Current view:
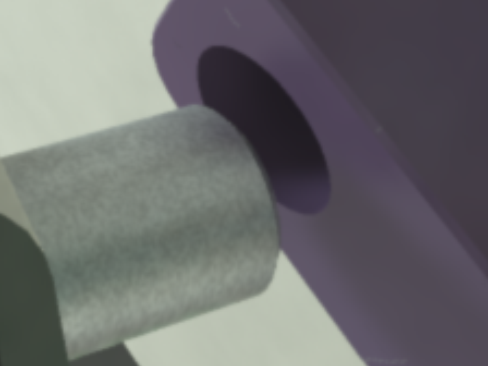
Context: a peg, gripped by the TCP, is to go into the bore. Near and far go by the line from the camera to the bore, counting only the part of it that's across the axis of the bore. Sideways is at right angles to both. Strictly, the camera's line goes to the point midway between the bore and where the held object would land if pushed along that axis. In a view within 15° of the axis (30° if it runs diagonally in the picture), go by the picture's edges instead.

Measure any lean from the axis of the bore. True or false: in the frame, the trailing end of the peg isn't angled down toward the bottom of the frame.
True
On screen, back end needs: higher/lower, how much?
Lower, 14°
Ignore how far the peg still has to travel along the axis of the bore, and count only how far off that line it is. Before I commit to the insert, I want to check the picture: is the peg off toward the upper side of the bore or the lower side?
It's off toward the lower side in the picture.
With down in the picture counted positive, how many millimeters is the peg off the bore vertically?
5 mm
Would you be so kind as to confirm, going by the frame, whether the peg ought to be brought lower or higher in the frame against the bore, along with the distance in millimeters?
Higher, 5 mm
